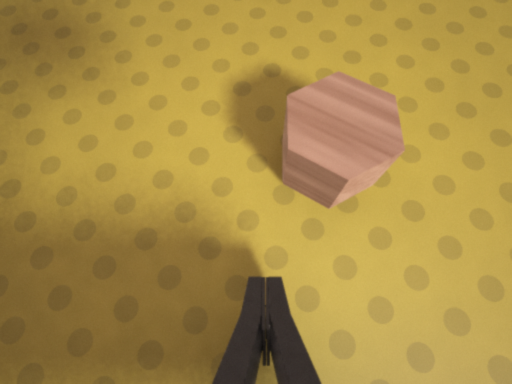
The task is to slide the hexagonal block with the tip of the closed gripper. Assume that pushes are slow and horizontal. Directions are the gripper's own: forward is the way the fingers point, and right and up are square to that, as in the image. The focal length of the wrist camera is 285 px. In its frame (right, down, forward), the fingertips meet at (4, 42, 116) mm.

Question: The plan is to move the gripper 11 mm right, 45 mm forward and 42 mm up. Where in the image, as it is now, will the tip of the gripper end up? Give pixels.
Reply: (285, 158)

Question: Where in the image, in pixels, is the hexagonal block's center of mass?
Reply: (333, 143)

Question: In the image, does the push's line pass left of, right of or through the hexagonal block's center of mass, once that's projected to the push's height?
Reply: Left of it

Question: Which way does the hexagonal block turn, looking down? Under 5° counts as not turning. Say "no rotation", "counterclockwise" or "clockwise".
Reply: clockwise

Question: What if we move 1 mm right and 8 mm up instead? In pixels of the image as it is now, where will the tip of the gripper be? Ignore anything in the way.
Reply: (267, 279)

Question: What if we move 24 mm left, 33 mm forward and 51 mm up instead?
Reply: (207, 150)

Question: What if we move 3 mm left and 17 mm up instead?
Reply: (256, 262)

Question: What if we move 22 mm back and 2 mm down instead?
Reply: (266, 346)

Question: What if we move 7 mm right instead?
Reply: (282, 294)

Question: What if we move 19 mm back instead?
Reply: (265, 335)
